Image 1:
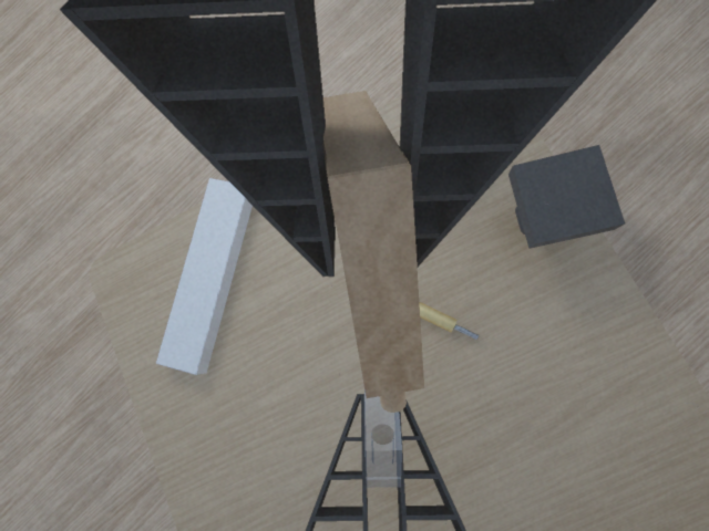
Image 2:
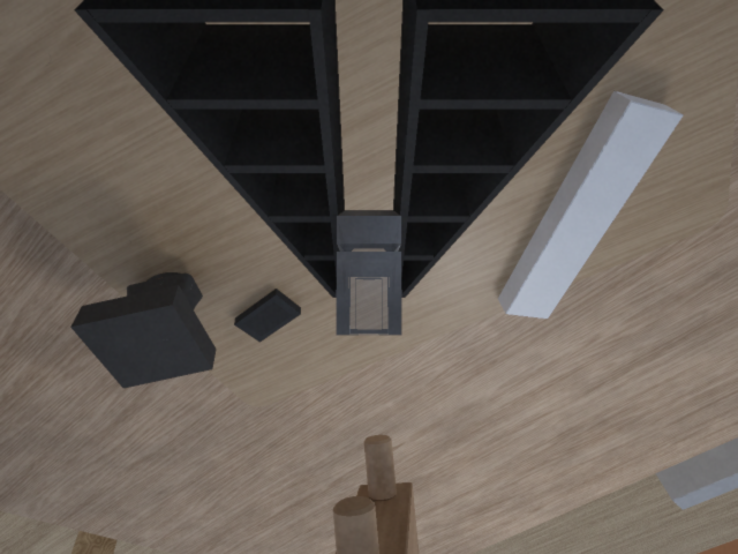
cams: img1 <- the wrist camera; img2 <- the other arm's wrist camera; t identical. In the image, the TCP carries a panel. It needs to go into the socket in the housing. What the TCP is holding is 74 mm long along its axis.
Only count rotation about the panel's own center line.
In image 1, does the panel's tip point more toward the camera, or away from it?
away

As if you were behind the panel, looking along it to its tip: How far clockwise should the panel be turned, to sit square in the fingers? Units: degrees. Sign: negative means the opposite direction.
7
